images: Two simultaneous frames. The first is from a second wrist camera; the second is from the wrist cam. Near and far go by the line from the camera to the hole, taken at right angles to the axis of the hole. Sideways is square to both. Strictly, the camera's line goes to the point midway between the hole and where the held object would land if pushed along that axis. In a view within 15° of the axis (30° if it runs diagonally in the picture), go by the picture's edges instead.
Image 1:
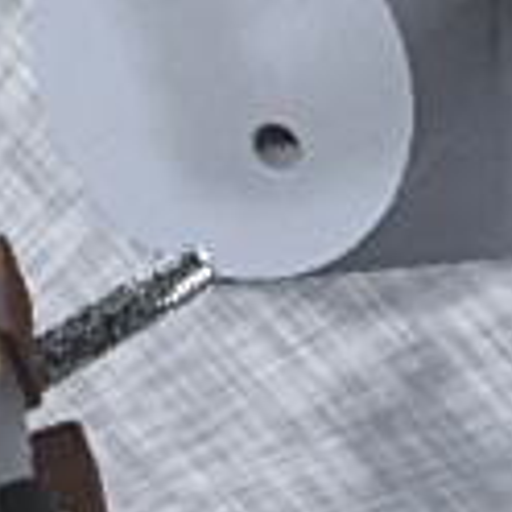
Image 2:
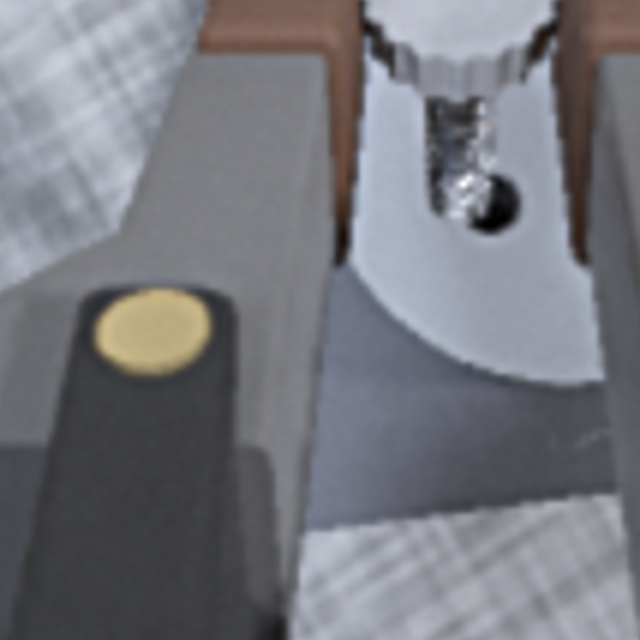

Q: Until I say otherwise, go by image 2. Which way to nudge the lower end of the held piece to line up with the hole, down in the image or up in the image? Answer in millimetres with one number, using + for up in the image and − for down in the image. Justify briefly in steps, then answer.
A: Tip at (457, 193), hole at (489, 204)
Gap along the axis ≈ 21.7 mm
Pushed straight in, it lands at (460, 220)
Its miss has a component of 16.4 px down in the image
Scale that way ≈ 9.75 px/mm
Offset = 16.4 / 9.75 = 1.7 mm
So: 1.7

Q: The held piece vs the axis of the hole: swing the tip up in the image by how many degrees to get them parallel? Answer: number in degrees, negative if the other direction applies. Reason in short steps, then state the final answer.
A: Tip at (457, 193)
30 mm back along its center line: (459, 8)
If it were straight, that would be at (450, 137)
The difference has a component of 134.2 px up in the image
At about 13.99 px/mm, that's 134.2 / 13.99 = 9.6 mm
Its back end leans asin(9.6 / 30) = 19° that way, so its tip points down in the image
So: 19

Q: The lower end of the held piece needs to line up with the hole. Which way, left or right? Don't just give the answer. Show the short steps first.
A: Tip at (457, 193), hole at (489, 204)
Gap along the axis ≈ 21.7 mm
Pushed straight in, it lands at (460, 220)
Its miss has a component of 29.4 px left
Scale that way ≈ 9.64 px/mm
Offset = 29.4 / 9.64 = 3.0 mm
So: Right
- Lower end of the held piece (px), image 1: (199, 266)
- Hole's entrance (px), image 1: (275, 149)
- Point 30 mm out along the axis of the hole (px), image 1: (137, 282)
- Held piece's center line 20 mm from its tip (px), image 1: (54, 355)
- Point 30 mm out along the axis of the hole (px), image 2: (491, 160)
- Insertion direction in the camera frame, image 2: [0.02, 0.24, 0.97]
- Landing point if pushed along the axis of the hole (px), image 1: (293, 171)
